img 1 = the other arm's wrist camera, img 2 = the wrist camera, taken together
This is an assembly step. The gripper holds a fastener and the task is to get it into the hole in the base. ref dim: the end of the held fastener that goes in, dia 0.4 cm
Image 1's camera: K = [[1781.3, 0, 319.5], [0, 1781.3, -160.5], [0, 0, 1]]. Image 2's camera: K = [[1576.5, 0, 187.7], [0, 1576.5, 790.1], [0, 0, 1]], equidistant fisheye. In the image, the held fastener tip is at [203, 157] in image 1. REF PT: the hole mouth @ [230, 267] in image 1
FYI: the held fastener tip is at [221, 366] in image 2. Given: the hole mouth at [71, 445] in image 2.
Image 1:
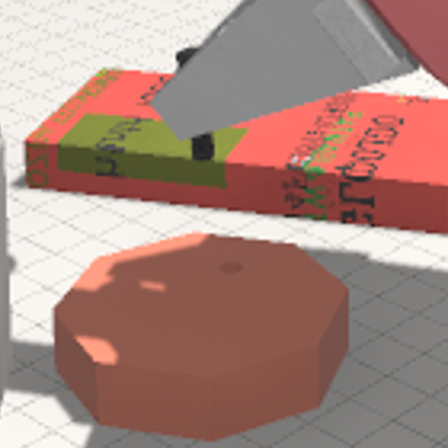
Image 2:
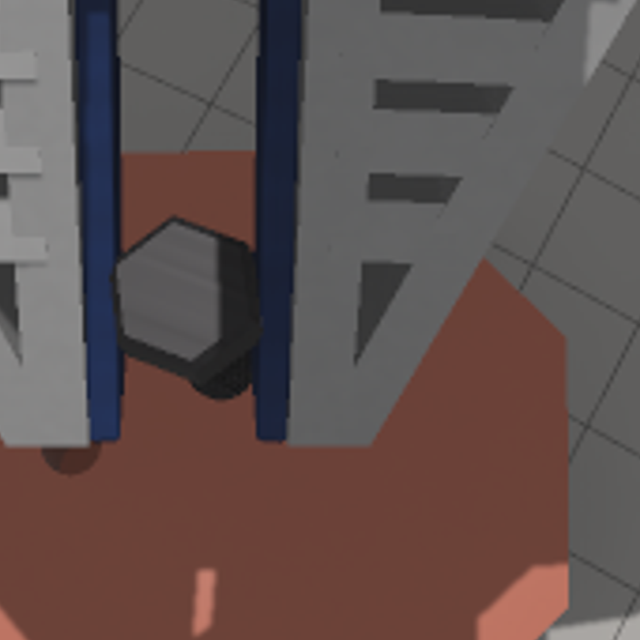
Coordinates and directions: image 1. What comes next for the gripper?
Tilt the fastener's back end 4.0° to the near side, pivoting on its lower end. Move the fastener 4.1 mm right and 10.9 mm to the far side. Then push it straight in.
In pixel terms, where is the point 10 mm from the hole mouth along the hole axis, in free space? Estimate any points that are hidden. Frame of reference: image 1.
[229, 216]
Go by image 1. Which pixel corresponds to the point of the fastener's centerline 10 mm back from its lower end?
[200, 101]
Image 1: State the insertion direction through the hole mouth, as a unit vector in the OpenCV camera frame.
[0.02, 0.97, 0.24]
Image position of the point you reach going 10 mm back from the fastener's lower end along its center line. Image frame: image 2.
[203, 330]
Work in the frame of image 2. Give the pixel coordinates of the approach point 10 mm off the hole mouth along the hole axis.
[51, 420]
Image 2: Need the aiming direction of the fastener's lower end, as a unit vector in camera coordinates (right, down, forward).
[0.11, -0.09, 0.99]
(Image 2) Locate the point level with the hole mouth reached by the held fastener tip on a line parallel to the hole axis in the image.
[233, 447]
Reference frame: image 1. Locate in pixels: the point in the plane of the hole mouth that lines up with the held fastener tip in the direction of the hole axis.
[208, 298]
